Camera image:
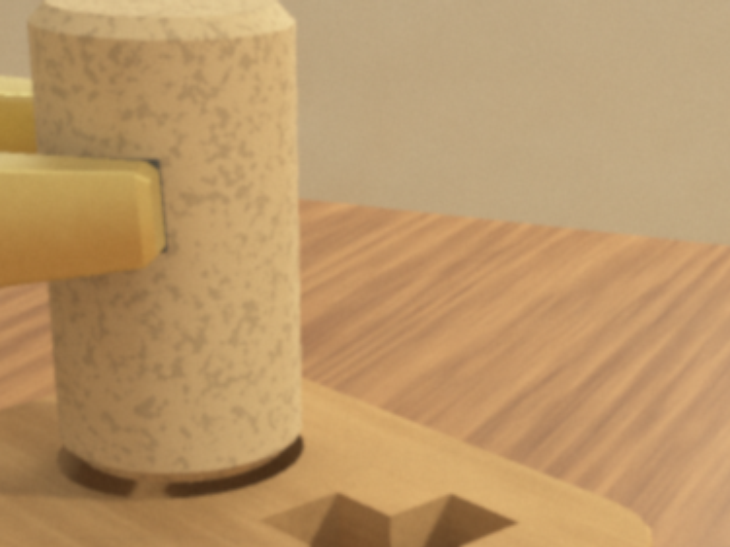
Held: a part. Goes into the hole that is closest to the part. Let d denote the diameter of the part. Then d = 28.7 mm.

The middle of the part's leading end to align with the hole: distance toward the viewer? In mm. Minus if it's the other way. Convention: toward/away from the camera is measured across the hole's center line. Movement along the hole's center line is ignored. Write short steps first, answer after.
Tip at (182, 441), hole at (181, 449)
Gap along the axis ≈ 1.9 mm
Pushed straight in, it lands at (183, 455)
Its miss has a component of 6.3 px toward the viewer
Scale that way ≈ 3.07 px/mm
Offset = 6.3 / 3.07 = 2.1 mm
Final answer: -2.1

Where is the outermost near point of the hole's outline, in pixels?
(185, 498)

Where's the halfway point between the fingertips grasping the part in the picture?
(189, 174)

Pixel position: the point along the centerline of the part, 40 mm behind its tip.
(167, 109)

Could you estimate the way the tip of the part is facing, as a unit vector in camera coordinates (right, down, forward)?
[-0.03, 0.92, 0.40]
